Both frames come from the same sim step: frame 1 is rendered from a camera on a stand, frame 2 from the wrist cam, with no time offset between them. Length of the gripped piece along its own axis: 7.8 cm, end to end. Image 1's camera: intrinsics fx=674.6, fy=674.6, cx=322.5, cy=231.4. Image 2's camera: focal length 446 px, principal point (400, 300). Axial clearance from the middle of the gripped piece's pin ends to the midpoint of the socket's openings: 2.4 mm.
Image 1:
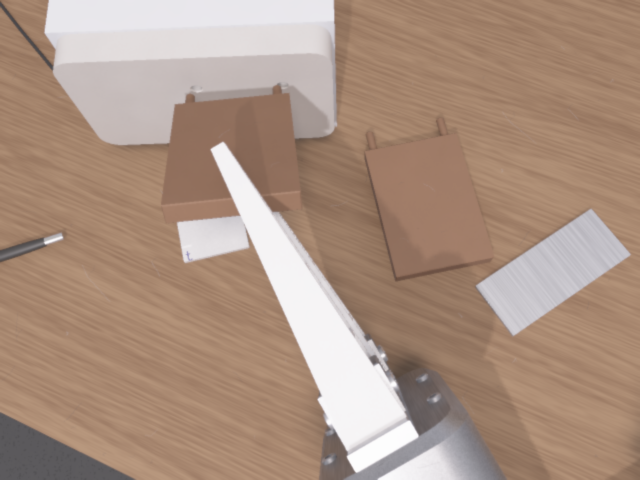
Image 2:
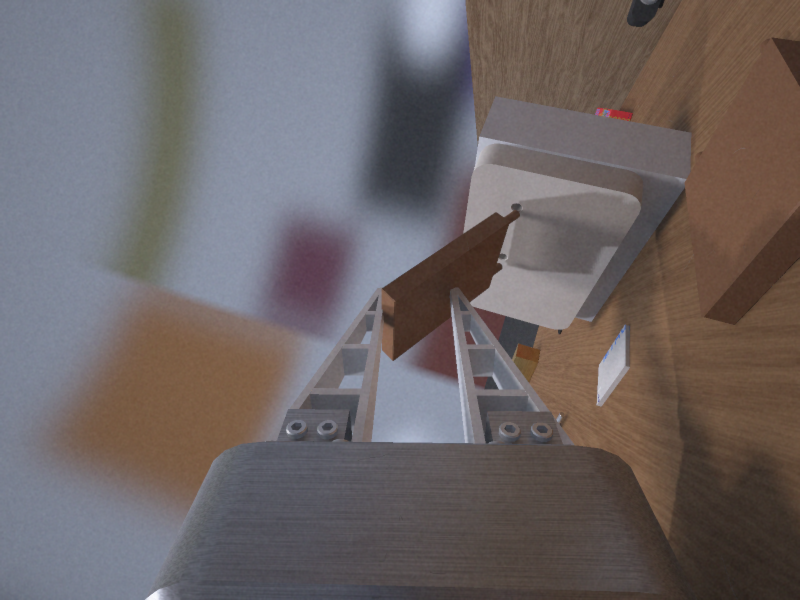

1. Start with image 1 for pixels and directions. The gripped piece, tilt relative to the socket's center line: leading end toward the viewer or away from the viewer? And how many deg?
away, 29°
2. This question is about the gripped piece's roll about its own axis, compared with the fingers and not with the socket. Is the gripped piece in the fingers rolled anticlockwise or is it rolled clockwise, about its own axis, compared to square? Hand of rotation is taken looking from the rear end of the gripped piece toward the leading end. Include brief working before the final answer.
Across its leading end, its midline runs from (185, 97) to (281, 88)
Square in the fingers, that would run from (186, 101) to (280, 84)
So it's rolled about 5° clockwise
=> clockwise
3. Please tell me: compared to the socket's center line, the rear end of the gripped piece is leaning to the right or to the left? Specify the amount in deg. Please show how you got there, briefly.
Leading end at (233, 92)
50 mm back along its center line: (233, 160)
If it were straight, that would be at (231, 201)
The difference has a component of 1.1 px to the right
At about 2.63 px/mm, that's 1.1 / 2.63 = 0.4 mm
Its rear end leans asin(0.4 / 50) = 0° that way
=> 0°
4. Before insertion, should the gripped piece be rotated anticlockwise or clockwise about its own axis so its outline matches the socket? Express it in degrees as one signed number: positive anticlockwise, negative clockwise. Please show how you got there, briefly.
Across its leading end, its midline runs from (185, 97) to (281, 88)
Matched to the socket, that would run from (185, 97) to (281, 87)
So it's rolled about 0°
=> 0
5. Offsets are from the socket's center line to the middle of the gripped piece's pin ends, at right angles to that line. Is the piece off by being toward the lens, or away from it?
Away from the lens, 0.8 mm.
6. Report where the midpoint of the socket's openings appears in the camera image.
(239, 87)
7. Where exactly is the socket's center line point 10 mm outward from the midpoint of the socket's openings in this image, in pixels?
(239, 107)
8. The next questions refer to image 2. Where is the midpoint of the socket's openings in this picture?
(509, 234)
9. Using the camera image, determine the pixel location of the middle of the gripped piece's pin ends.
(508, 241)
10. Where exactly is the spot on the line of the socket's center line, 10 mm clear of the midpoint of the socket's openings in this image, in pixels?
(504, 249)
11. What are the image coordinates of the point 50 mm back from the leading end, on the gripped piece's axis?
(435, 294)
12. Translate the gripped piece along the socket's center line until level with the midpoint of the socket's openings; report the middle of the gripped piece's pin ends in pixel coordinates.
(509, 237)
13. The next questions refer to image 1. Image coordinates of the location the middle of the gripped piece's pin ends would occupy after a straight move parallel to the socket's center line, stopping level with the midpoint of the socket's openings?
(233, 87)
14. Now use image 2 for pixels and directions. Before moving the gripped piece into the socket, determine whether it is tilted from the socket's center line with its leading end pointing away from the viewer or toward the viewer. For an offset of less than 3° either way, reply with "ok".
away
